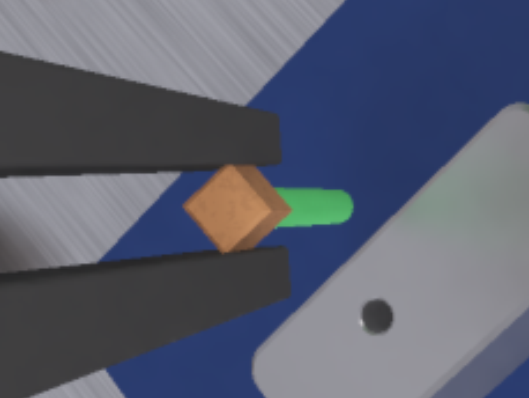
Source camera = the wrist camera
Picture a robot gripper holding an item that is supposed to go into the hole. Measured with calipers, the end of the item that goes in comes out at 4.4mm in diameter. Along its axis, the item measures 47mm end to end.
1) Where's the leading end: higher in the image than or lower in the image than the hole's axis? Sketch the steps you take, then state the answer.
Leading end at [336, 206], hole at [376, 316]
Gap along the axis ≈ 9.8 mm
Pushed straight in, it lands at [366, 204]
Its miss has a component of 111.7 px toward the top of the picture
Scale that way ≈ 7.35 px/mm
Offset = 111.7 / 7.35 = 15.2 mm
Answer: Higher
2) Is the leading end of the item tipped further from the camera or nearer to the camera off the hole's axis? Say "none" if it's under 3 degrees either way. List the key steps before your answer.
Leading end at [336, 206]
30 mm back along its center line: [272, 207]
If it were straight, that would be at [223, 212]
The difference has a component of 46.5 px nearer to the camera
At about 7.83 px/mm, that's 46.5 / 7.83 = 5.9 mm
Its back end leans asin(5.9 / 30) = 11° that way, so its leading end points further from the camera
Answer: Further
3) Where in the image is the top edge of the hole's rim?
[373, 299]
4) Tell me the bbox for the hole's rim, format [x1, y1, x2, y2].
[360, 299, 391, 333]
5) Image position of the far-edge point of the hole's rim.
[360, 318]
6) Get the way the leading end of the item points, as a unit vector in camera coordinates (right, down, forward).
[0.26, 0.07, 0.96]
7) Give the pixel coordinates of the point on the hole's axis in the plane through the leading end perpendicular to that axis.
[346, 323]
